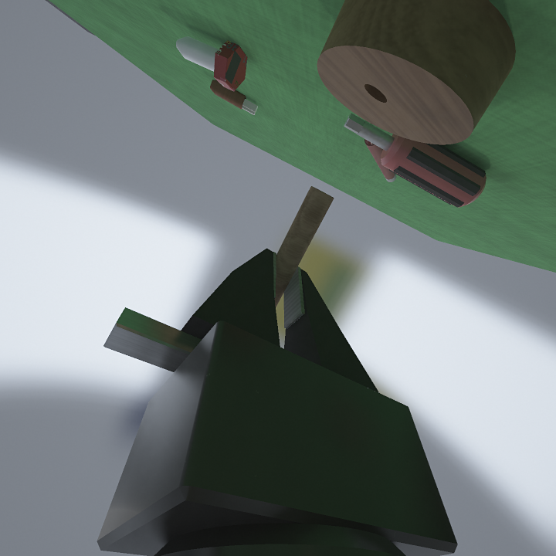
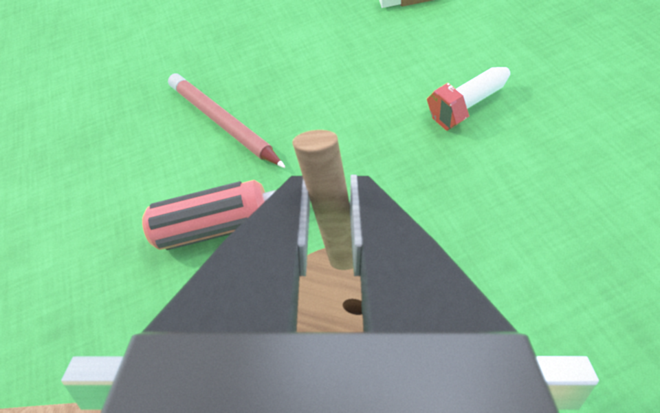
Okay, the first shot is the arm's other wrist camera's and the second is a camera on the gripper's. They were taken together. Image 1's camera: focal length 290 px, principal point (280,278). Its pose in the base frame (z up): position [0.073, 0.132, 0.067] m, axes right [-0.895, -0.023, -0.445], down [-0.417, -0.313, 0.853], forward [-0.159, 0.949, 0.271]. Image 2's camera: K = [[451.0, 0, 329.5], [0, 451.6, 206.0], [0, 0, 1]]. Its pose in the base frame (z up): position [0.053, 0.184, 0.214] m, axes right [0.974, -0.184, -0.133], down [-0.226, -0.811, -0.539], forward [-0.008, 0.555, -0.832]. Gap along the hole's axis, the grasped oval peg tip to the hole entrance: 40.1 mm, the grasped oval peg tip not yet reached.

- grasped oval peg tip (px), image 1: (322,191)
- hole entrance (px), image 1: (375,93)
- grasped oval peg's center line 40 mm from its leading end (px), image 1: (281,272)
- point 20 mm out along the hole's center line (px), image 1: (348,145)
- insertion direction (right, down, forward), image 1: [0.45, -0.85, -0.27]
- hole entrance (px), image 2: (355,306)
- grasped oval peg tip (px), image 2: (345,261)
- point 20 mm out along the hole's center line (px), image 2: (351,289)
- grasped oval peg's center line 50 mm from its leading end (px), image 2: (325,182)
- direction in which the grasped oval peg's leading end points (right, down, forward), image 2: [0.14, 0.55, 0.82]
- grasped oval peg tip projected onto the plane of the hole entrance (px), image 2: (354,301)
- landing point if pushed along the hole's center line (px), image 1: (373,95)
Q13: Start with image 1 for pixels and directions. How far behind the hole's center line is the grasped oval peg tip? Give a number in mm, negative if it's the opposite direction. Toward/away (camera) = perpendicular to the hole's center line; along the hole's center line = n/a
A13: 3
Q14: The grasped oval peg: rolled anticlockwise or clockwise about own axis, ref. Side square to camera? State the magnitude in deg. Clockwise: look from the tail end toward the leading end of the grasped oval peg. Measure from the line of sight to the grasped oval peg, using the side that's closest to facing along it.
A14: clockwise, 20°
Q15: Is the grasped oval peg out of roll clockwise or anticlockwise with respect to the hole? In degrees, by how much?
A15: anticlockwise, 18°
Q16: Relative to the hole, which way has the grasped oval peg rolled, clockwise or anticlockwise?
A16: anticlockwise
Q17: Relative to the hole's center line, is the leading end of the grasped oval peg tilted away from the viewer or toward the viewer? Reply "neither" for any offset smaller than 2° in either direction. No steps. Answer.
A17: neither
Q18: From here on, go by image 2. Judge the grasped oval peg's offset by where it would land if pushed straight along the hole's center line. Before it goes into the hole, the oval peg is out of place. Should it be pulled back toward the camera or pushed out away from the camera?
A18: Pulled back
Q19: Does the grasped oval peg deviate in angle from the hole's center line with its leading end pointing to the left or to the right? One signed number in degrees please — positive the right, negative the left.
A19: 0
